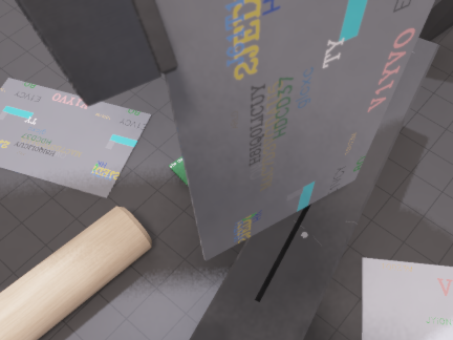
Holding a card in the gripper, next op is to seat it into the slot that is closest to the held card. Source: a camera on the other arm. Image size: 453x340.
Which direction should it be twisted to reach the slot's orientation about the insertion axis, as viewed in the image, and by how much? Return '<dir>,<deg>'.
counterclockwise,31
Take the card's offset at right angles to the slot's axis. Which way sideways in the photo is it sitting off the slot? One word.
left
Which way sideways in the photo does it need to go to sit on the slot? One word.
right
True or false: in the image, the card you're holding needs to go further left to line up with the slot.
False
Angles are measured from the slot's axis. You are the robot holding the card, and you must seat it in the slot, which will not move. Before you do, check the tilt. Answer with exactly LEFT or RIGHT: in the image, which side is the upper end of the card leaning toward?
RIGHT
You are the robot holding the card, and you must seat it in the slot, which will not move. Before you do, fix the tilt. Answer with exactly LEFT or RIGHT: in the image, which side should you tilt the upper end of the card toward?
LEFT
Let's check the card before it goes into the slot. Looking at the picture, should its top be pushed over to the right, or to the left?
Left
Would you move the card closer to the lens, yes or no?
No
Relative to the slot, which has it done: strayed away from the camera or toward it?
toward
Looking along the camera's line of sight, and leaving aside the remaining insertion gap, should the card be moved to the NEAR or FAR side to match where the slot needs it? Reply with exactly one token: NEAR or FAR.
FAR
